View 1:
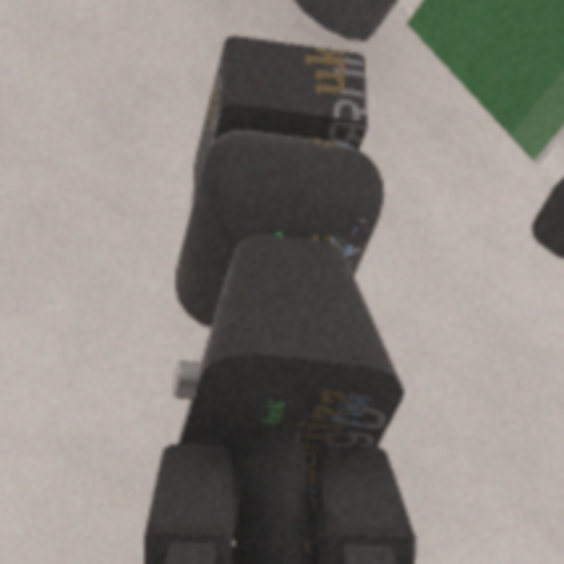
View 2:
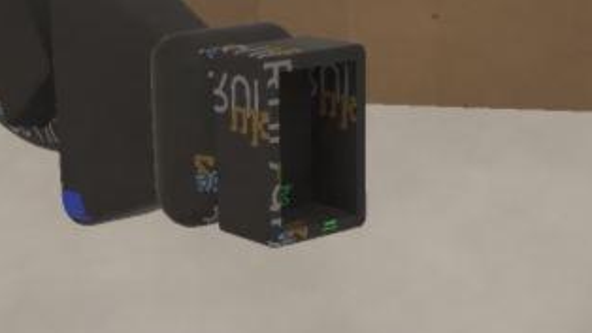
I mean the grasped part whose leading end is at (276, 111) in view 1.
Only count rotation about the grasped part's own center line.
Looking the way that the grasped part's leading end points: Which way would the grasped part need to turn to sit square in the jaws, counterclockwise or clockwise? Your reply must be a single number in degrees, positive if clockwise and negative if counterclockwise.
-10
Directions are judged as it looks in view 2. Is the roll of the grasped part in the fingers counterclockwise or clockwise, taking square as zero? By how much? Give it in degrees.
10 degrees counterclockwise
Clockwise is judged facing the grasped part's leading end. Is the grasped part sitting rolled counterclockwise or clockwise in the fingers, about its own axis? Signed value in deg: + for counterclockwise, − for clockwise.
10
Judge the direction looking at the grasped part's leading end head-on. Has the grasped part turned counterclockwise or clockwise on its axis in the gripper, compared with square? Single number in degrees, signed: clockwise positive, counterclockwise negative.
-10
